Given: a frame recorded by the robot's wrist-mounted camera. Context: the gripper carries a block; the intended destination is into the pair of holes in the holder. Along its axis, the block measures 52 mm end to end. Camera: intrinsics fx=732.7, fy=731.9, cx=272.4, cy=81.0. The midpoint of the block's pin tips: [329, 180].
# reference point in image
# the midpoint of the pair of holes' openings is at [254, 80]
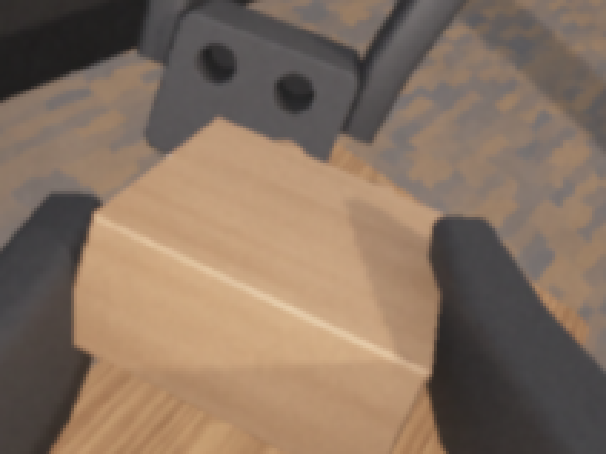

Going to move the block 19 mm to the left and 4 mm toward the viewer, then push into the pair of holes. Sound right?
Not yet. Swing the block's back end 8° to the right, pivoting on its tip. Then make that move, and slide it straight in.
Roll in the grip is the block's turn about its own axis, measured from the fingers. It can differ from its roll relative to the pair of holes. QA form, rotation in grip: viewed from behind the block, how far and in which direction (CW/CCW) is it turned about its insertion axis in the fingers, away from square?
16° CW
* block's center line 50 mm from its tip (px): [236, 344]
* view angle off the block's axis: 23°
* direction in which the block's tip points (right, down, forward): [0.27, -0.22, 0.94]
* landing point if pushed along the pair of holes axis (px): [339, 129]
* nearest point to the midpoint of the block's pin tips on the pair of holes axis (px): [228, 121]
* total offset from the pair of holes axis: 20 mm
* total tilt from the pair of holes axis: 8°
